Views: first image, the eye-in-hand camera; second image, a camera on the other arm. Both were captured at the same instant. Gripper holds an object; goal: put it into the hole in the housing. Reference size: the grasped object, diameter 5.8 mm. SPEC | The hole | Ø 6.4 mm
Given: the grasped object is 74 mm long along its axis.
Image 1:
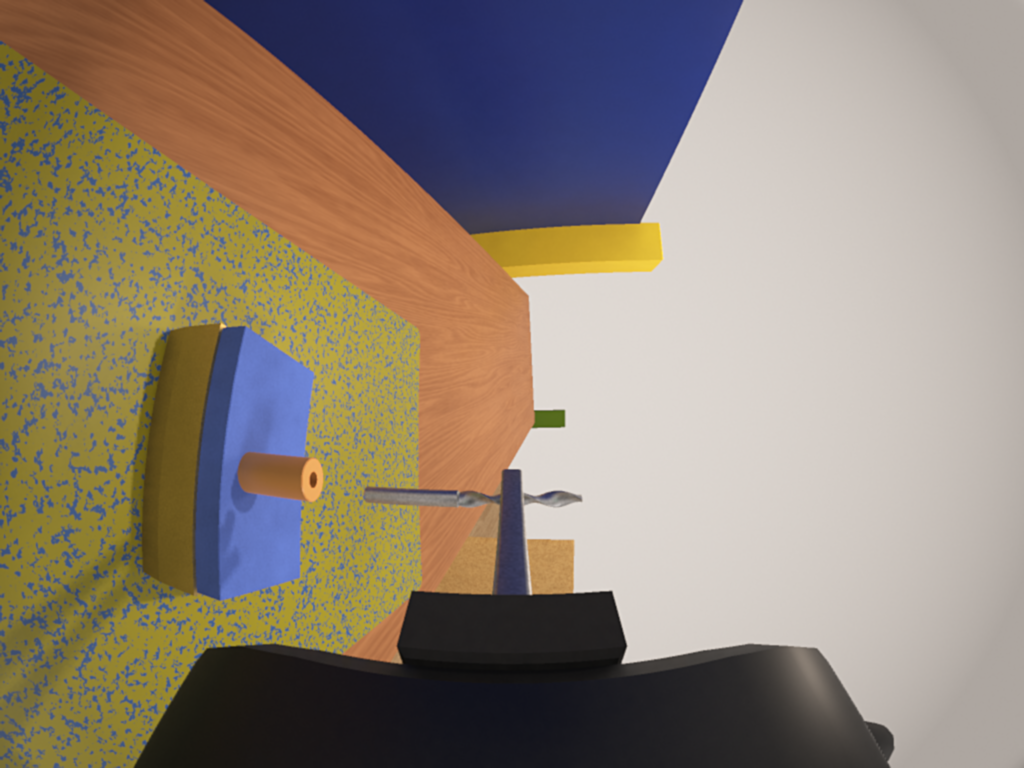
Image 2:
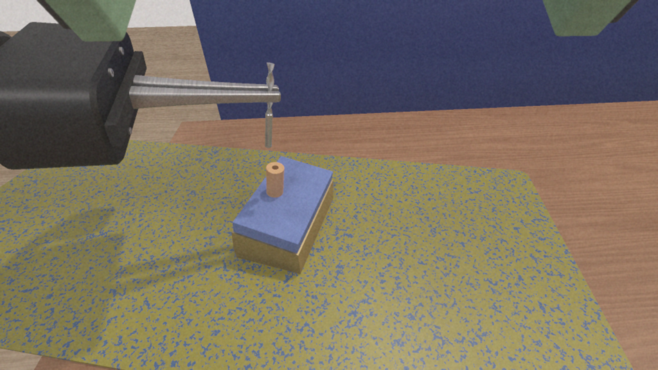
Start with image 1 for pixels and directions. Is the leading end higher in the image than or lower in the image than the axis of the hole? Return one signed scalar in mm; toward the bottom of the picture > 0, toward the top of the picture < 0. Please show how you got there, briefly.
Leading end at [365, 494], hole at [313, 479]
Gap along the axis ≈ 24.7 mm
Pushed straight in, it lands at [305, 488]
Its miss has a component of 9.1 px toward the bottom of the picture
Scale that way ≈ 2.65 px/mm
Offset = 9.1 / 2.65 = 3.4 mm
Answer: 3.4

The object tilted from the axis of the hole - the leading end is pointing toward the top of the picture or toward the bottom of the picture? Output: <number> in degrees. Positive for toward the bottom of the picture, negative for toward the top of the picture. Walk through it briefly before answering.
Leading end at [365, 494]
50 mm back along its center line: [510, 499]
If it were straight, that would be at [510, 501]
The difference has a component of 2.1 px toward the top of the picture
At about 2.99 px/mm, that's 2.1 / 2.99 = 0.7 mm
Its tail end leans asin(0.7 / 50) = 1° that way, so its leading end points toward the bottom of the picture
Answer: 1

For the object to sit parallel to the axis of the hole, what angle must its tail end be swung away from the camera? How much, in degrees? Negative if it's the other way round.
-1

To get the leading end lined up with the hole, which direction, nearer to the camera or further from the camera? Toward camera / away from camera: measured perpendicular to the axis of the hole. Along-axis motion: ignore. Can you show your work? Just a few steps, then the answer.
Image 1: leading end at [365, 494], hole at [313, 479]
Image 2: leading end at [268, 146], hole at [275, 167]
Let g be the gap along the axis, d the offset away from image 1's camera, and s the offset downward in image 1
s ≈ 3.4 mm
In image 1 it looks 18.8 mm out along the axis: 0.87 g + 0.49 d - 0.01 s = 18.8
In image 2 it looks -6.4 mm across the axis (right is positive): 0.91 d - 0.41 s = -6.4
Solving: g = 24.7 mm, d = -5.5 mm
Answer: further
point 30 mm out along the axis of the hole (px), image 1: [385, 486]
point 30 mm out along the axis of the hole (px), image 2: [275, 141]
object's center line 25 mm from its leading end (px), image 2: [268, 121]
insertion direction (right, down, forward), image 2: [-0.13, 0.73, 0.67]
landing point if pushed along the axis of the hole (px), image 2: [268, 167]
